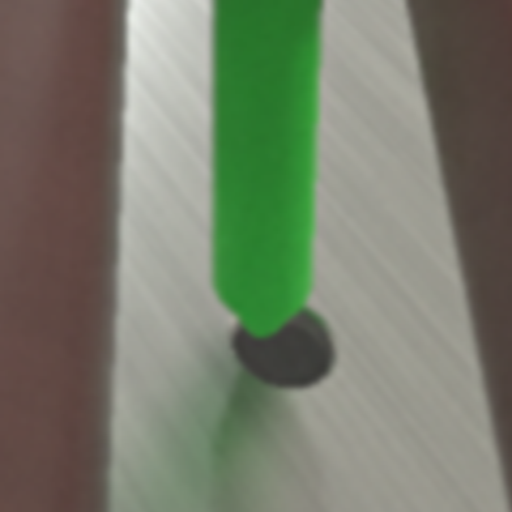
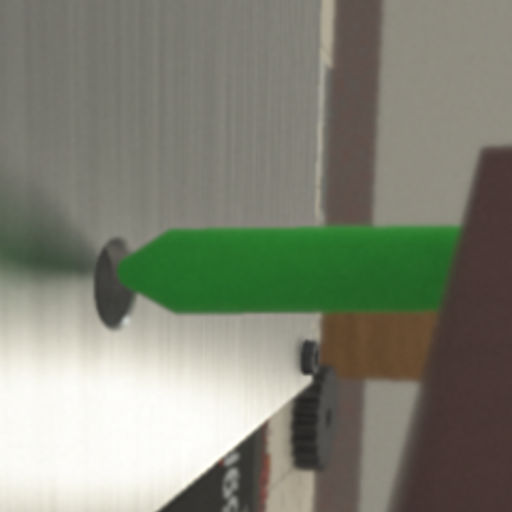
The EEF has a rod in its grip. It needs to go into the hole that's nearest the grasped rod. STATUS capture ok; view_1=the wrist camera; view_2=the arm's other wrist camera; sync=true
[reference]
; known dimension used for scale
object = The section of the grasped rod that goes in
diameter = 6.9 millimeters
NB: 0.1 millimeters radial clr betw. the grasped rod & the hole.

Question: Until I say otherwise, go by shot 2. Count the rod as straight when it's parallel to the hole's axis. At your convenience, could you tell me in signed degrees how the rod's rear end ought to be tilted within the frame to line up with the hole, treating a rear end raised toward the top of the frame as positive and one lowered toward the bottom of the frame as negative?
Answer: -4°
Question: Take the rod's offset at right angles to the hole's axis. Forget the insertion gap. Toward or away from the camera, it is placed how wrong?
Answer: Too much toward the camera
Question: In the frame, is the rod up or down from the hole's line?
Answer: It's up from the line in the frame.
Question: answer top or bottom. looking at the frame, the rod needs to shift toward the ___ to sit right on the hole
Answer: bottom
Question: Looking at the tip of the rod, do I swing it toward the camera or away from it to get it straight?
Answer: Toward
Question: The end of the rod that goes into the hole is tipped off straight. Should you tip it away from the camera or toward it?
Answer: toward
